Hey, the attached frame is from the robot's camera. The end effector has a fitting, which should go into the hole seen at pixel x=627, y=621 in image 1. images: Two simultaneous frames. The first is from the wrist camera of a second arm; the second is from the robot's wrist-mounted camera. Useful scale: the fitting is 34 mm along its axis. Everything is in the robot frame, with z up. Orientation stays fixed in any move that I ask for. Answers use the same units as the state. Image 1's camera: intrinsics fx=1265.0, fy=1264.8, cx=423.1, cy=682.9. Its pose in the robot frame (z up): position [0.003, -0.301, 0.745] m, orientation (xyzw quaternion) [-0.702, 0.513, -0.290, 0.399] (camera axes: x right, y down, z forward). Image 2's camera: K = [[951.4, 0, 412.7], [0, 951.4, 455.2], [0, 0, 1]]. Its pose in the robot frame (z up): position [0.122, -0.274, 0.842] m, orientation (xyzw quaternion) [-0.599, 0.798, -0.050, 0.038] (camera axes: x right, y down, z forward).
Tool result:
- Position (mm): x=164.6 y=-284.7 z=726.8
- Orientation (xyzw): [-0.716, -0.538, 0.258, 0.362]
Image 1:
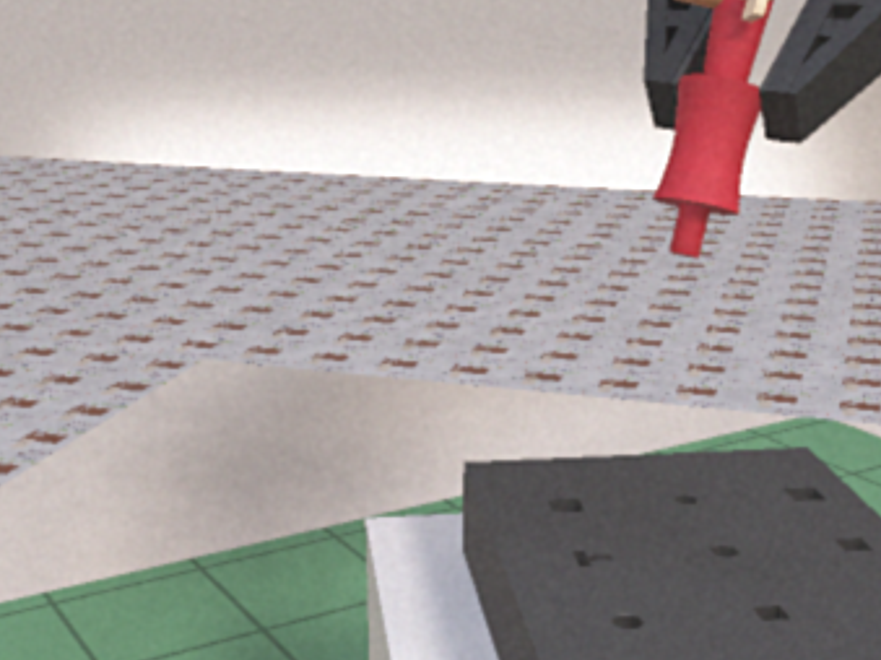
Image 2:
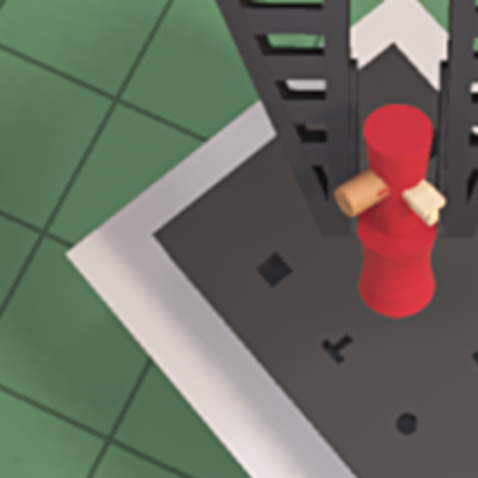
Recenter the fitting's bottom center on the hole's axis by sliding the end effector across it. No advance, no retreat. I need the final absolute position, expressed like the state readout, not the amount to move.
x=155.3 y=-283.2 z=726.8

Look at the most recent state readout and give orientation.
[-0.716, -0.538, 0.258, 0.362]

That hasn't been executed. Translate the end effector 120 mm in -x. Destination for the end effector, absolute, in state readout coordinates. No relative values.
x=44.6 y=-284.7 z=726.8
